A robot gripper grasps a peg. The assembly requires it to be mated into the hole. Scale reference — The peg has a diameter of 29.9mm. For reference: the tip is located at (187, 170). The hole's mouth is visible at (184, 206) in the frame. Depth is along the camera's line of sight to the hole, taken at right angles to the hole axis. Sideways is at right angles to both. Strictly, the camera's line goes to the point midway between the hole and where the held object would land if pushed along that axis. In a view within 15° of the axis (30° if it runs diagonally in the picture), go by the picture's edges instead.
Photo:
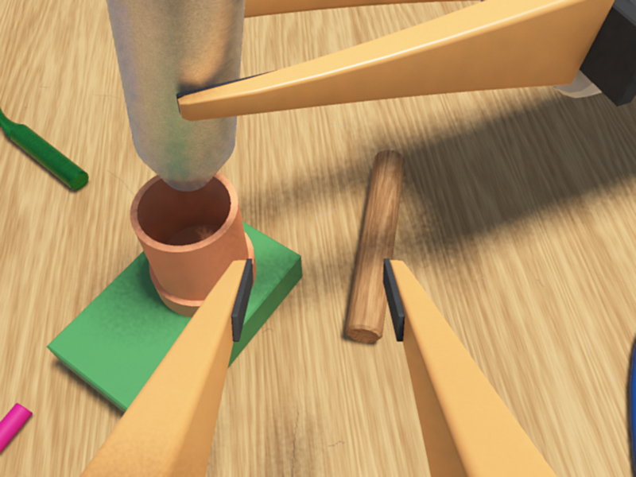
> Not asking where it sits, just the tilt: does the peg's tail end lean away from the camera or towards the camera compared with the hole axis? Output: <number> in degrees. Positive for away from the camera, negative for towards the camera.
-9
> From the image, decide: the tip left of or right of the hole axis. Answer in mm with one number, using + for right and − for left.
4
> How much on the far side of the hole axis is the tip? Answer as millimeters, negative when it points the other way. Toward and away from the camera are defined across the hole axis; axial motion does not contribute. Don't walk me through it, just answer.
5
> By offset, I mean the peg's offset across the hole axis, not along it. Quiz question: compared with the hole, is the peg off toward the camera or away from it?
Away from it
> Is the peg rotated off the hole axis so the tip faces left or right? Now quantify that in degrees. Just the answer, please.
left, 7°
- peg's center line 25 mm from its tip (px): (184, 121)
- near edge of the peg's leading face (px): (193, 190)
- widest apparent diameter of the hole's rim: 95 px
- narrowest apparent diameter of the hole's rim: 73 px
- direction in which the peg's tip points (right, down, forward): [-0.17, 0.46, 0.87]
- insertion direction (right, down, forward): [0.01, 0.55, 0.83]
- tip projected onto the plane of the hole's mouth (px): (193, 190)
